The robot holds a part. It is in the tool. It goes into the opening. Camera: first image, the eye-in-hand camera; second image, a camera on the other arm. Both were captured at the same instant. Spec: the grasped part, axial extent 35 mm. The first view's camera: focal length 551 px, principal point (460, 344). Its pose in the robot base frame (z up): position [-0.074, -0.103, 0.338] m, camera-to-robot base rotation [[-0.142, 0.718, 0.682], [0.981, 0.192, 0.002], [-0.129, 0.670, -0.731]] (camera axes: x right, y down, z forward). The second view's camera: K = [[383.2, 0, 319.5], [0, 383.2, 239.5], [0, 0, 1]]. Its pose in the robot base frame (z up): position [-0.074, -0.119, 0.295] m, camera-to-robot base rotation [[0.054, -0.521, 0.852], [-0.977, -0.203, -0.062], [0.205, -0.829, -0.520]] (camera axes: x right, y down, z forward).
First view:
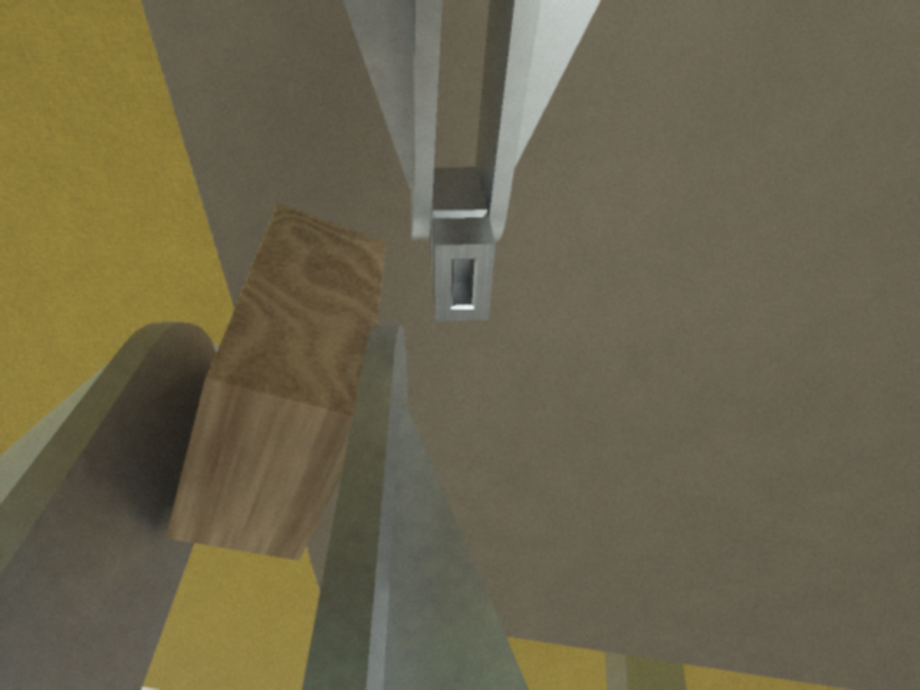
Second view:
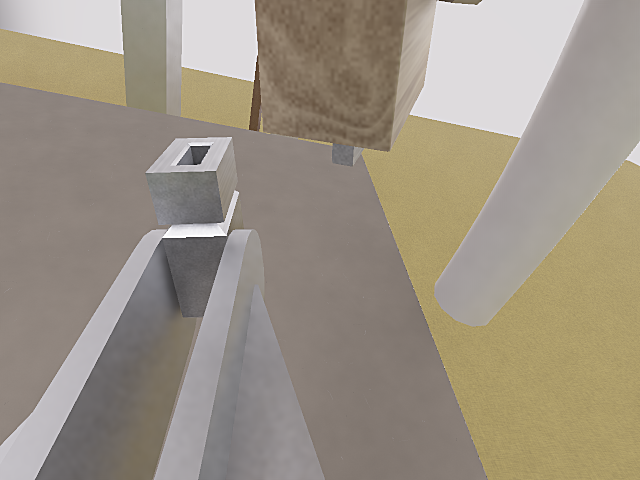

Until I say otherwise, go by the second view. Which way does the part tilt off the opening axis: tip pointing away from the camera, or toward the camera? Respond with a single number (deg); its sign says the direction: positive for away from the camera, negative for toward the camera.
+7
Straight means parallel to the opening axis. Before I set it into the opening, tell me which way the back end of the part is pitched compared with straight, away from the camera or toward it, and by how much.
Toward the camera by 7°
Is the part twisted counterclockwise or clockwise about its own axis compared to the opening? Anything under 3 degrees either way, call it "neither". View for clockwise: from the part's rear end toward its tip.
clockwise
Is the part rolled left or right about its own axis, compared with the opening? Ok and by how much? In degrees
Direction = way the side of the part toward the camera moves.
left, 24 degrees
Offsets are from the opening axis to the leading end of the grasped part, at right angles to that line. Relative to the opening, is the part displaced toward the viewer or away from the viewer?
Toward the viewer
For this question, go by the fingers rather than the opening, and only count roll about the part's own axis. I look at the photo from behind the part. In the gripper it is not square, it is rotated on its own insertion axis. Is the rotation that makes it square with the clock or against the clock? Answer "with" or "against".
against
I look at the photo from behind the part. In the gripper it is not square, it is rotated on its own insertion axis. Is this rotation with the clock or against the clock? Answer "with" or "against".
with
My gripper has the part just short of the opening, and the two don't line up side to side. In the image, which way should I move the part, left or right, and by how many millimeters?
Left, 20 mm
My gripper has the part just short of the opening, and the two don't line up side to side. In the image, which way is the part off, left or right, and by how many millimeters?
Right, 20 mm
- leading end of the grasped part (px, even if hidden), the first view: (314, 273)
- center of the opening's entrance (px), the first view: (463, 284)
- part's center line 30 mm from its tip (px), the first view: (270, 440)
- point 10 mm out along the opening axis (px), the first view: (470, 333)
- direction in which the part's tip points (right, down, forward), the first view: [-0.08, -0.60, 0.79]
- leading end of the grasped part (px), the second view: (351, 151)
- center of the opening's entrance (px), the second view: (193, 152)
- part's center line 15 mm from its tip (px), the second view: (360, 13)
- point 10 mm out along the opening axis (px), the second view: (178, 69)
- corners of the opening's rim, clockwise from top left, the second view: (189, 143), (210, 142), (198, 163), (174, 164)
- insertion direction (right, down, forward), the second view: [0.01, 0.85, 0.52]
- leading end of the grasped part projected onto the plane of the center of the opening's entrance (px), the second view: (351, 156)
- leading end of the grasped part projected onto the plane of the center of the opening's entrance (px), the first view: (314, 271)
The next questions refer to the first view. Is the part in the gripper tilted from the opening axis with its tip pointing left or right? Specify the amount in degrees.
right, 1 degree
